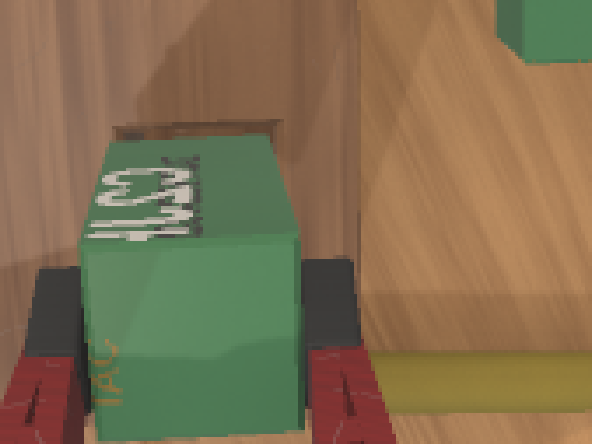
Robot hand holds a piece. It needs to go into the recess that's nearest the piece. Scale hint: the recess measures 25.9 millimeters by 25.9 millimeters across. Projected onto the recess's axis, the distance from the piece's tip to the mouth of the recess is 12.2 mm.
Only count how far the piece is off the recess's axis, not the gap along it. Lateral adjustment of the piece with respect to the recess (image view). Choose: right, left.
Right

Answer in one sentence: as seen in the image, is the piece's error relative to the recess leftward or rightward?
Its error is leftward.

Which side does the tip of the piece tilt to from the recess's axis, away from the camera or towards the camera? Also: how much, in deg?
away, 4°

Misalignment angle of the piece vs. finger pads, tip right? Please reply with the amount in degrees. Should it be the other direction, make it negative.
-3

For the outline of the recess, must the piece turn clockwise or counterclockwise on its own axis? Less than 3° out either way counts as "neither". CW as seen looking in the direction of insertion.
neither

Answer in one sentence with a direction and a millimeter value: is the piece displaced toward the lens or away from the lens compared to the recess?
It is displaced 2.5 mm toward the lens.

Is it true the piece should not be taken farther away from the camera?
No

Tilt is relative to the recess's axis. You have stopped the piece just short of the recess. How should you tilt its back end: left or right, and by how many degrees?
Left, 3°

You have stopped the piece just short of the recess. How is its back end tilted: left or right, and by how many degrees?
Right, 3°

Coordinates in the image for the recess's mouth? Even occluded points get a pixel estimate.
(202,203)

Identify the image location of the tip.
(192,212)

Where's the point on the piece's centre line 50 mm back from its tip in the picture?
(194,327)

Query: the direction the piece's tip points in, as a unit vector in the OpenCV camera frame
[-0.08, -0.27, 0.96]

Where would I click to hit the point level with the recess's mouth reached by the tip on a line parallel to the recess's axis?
(195,188)
